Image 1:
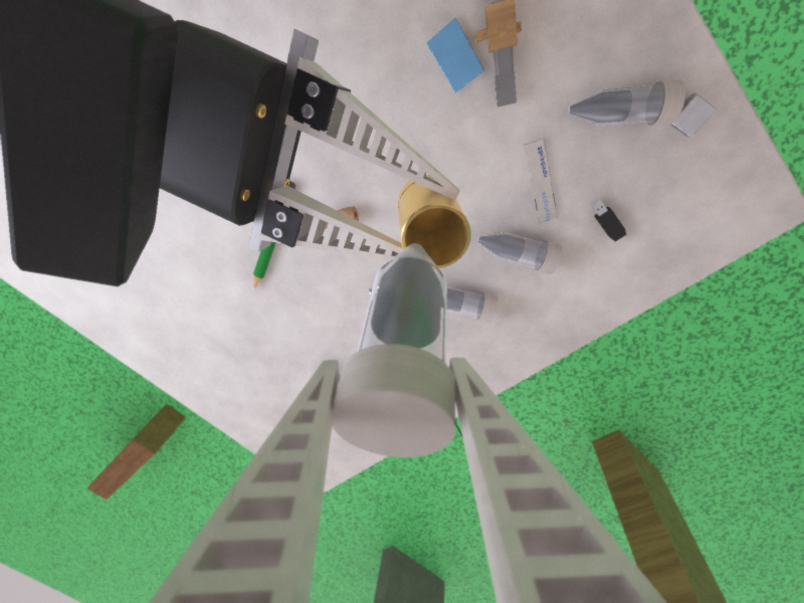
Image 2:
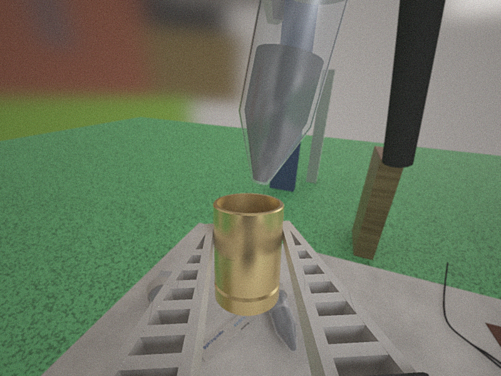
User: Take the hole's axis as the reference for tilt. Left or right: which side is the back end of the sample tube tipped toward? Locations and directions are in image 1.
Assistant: Left
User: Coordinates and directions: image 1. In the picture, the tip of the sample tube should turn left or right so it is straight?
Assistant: left
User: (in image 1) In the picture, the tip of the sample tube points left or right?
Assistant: right
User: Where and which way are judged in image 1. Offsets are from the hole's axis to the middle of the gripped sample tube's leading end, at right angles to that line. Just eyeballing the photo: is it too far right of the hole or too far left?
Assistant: It's too far left.
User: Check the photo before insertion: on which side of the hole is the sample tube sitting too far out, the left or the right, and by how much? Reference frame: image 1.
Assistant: The left, 9.1 mm
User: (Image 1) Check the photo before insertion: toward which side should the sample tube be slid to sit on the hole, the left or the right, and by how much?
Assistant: The right, 9.1 mm
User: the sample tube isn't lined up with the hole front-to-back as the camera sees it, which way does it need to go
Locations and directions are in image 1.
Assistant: back, away from the camera
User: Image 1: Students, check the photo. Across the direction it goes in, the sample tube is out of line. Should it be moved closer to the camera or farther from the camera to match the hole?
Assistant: Farther
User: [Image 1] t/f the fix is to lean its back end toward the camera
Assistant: true
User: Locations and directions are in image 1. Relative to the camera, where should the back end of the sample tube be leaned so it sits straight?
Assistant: Toward the camera
